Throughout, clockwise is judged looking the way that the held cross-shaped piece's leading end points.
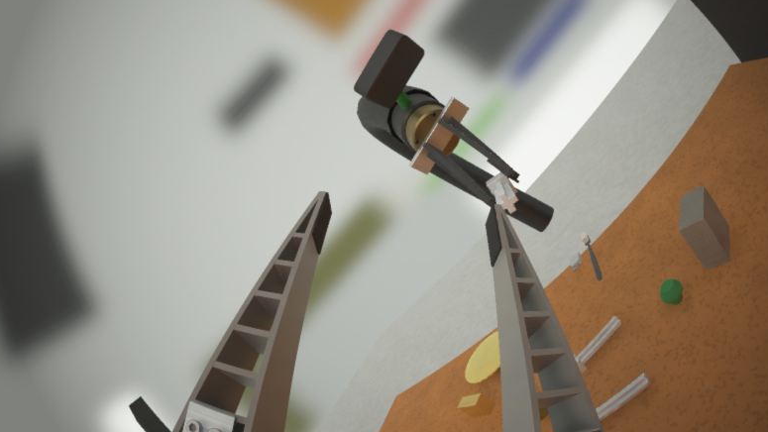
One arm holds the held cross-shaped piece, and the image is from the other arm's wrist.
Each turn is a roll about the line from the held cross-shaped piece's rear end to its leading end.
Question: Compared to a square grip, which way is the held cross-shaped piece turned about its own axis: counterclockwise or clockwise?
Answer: Counterclockwise
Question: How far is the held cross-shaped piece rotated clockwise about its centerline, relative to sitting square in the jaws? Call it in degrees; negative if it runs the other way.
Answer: -21.3
